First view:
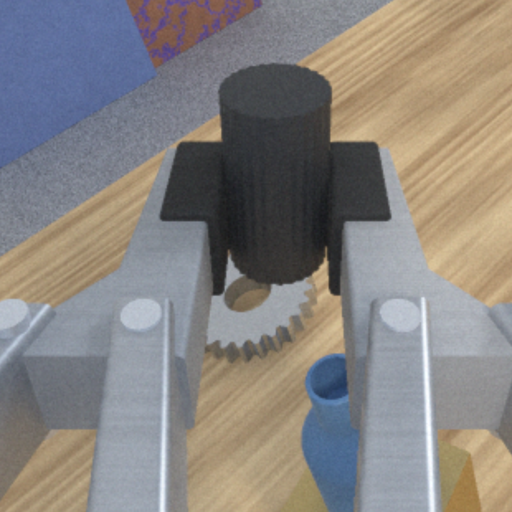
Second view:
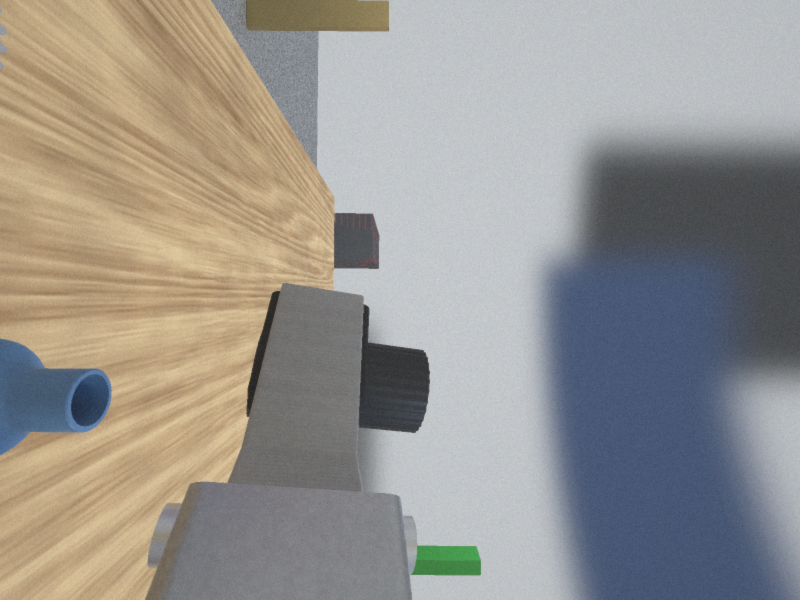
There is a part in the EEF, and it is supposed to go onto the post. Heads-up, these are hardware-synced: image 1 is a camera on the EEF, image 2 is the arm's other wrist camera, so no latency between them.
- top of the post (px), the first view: [333, 377]
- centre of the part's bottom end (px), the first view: [278, 250]
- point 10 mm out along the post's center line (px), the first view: [321, 343]
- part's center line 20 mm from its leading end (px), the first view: [276, 151]
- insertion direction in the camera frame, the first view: [0.25, 0.79, 0.56]
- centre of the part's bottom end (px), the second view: [256, 371]
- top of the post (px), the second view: [91, 399]
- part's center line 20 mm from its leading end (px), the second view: [363, 384]
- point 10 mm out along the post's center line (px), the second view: [146, 400]
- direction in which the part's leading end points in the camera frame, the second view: [-0.97, -0.16, -0.20]
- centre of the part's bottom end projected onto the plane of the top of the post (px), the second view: [95, 370]
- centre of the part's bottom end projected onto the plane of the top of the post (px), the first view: [319, 359]
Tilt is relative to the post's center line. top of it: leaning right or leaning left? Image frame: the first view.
right
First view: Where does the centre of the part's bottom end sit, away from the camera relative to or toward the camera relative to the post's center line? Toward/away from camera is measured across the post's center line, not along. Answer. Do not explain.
away
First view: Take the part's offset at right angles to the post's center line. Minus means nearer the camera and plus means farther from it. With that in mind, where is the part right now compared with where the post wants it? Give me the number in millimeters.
+5.0 mm
